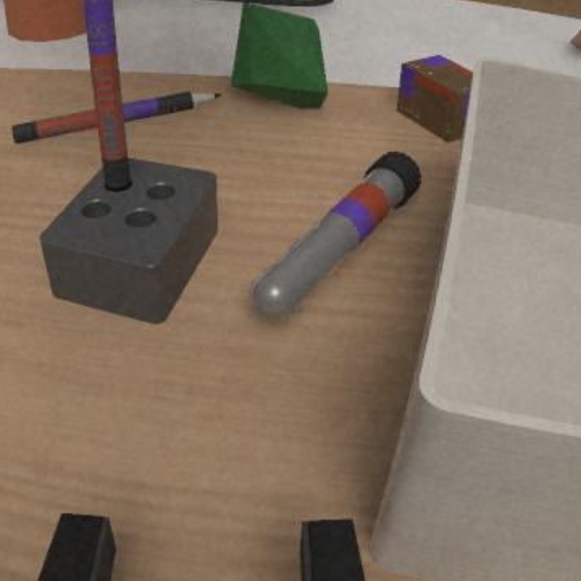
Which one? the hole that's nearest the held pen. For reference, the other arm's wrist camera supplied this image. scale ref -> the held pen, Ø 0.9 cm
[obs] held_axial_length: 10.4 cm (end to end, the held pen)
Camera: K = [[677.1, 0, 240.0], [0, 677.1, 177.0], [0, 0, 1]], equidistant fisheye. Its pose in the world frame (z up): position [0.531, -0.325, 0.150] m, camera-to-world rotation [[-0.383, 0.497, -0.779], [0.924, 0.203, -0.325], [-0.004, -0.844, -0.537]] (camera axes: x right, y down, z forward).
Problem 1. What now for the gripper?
It's lined up and straight, so guide it straight in.

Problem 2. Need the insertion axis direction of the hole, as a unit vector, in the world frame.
[0.00, 0.00, -1.00]

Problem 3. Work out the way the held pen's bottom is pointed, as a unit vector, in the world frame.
[0.00, 0.01, -1.00]

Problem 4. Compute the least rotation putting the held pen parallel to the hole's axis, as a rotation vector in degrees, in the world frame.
[0, 0, 0]

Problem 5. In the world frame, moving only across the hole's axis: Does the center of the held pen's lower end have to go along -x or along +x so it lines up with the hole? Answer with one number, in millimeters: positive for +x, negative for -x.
0
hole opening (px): [118, 183]
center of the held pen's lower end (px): [117, 183]
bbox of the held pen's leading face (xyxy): [108, 177, 127, 188]
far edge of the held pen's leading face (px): [117, 178]
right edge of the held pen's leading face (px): [127, 182]
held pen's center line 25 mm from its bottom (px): [110, 119]
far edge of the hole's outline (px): [117, 175]
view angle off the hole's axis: 58 deg

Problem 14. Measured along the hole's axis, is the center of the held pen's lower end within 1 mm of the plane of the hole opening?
yes
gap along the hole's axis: 0 mm
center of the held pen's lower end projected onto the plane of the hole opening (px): [117, 183]
